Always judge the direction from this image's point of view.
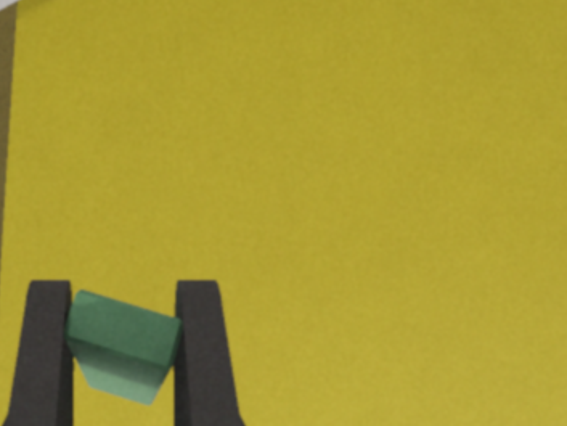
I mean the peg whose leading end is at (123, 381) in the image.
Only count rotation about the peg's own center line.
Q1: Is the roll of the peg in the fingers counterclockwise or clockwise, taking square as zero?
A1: clockwise
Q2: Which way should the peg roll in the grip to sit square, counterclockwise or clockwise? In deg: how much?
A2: 17° counterclockwise
